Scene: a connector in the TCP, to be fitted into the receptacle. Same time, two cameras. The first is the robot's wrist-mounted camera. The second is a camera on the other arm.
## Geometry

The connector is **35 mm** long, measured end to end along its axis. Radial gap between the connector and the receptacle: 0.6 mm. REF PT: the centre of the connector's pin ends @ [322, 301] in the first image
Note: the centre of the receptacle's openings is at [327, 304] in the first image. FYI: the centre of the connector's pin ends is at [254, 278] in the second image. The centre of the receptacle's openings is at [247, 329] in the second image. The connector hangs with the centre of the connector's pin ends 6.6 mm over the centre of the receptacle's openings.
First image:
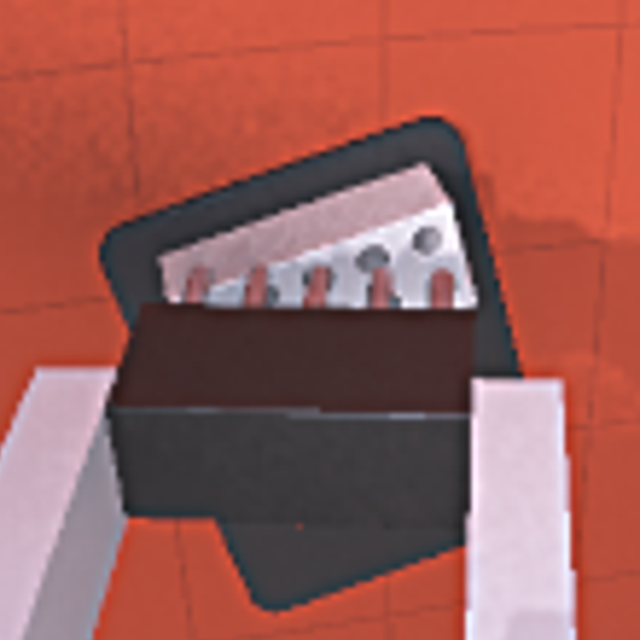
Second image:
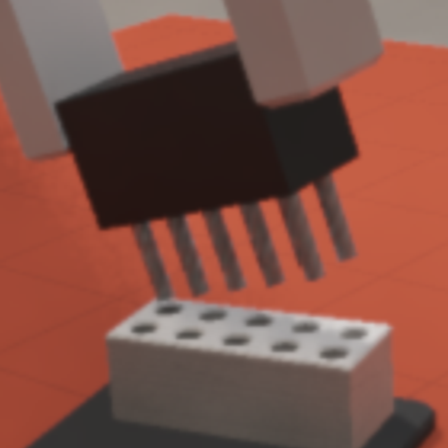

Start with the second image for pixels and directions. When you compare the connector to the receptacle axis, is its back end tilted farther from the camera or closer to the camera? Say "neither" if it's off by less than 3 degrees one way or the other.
farther

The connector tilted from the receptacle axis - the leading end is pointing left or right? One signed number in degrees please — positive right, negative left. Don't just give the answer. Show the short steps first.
Leading end at [254, 278]
30 mm back along its center line: [190, 91]
If it were straight, that would be at [244, 85]
The difference has a component of 54.5 px left
At about 6.77 px/mm, that's 54.5 / 6.77 = 8.1 mm
Its back end leans asin(8.1 / 30) = 16° that way, so its leading end points right
Answer: 16

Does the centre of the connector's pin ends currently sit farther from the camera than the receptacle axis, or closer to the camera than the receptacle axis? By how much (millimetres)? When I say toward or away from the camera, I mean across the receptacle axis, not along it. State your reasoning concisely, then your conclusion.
The second image: leading end at [254, 278], receptacle at [247, 329]
The first image: leading end at [322, 301], receptacle at [327, 304]
Let g be the gap along the axis, d the offset away from the second image's camera, and s the offset to the right in the second image
s ≈ 1.5 mm
In the second image it looks 7.8 mm out along the axis: 0.93 g + 0.38 d = 7.8
In the first image it looks -0.6 mm out along the axis: 0.51 g - 0.78 d - 0.35 s = -0.6
Solving: g = 6.6 mm, d = 4.4 mm
Answer: 4.4 mm farther

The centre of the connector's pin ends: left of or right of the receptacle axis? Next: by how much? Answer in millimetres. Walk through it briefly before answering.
Leading end at [254, 278], receptacle at [247, 329]
Gap along the axis ≈ 6.6 mm
Pushed straight in, it lands at [256, 318]
Its miss has a component of 9.4 px right
Scale that way ≈ 6.45 px/mm
Offset = 9.4 / 6.45 = 1.5 mm
Answer: 1.5 mm right

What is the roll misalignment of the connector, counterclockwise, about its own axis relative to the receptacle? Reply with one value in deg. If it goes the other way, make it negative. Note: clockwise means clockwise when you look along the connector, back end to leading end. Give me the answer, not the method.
-14

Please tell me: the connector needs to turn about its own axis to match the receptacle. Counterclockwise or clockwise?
counterclockwise
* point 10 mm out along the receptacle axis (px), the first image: [341, 340]
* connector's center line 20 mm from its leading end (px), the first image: [304, 392]
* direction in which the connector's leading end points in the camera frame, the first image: [0.02, -0.61, 0.79]
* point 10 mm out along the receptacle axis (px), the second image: [244, 268]
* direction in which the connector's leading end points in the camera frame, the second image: [0.33, 0.89, 0.30]
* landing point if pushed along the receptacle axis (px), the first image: [313, 278]
